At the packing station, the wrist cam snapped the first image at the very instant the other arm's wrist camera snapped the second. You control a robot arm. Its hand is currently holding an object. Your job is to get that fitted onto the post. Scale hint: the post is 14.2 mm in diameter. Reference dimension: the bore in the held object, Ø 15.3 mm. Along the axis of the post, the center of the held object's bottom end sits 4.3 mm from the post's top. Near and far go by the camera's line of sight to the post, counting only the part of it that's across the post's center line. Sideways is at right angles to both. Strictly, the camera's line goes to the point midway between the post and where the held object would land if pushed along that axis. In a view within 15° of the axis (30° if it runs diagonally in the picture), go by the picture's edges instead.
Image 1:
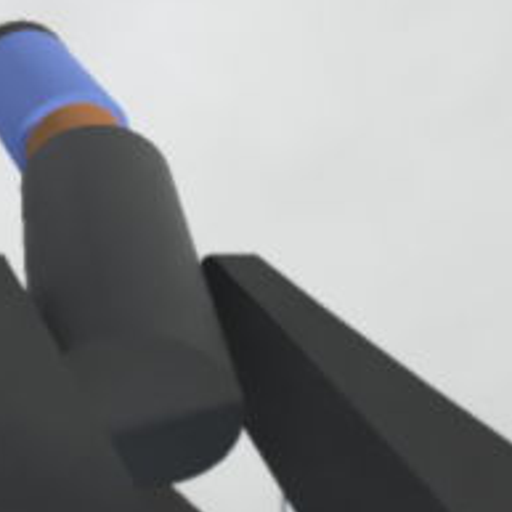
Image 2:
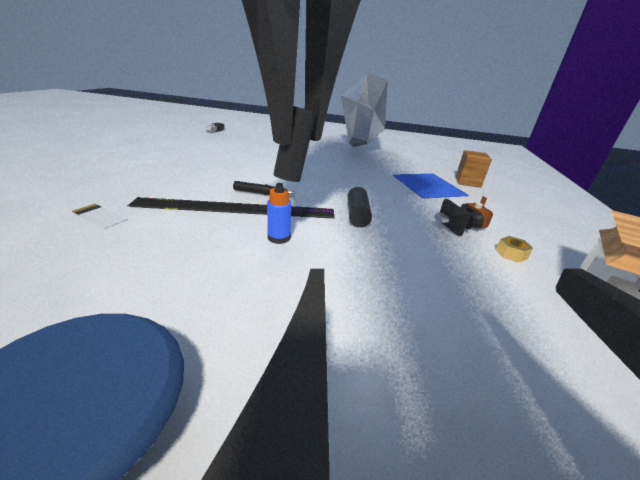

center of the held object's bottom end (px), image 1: (94, 186)
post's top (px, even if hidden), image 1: (106, 190)
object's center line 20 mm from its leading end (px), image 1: (109, 271)
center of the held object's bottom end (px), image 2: (286, 178)
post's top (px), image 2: (279, 183)
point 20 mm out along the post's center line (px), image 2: (279, 154)
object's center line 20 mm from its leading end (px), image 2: (293, 148)
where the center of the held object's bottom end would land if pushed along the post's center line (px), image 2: (286, 184)
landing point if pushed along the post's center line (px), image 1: (82, 171)

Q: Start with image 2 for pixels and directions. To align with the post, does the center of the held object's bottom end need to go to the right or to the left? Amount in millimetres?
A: 5 mm left

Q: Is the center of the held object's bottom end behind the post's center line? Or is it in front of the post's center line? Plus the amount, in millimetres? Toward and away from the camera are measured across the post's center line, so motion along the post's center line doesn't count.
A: 0 mm

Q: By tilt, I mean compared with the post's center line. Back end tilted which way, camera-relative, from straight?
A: Away from the camera.

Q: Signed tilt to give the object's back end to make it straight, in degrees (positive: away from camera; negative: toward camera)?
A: -10°

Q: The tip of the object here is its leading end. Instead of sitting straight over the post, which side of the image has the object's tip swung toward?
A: Left
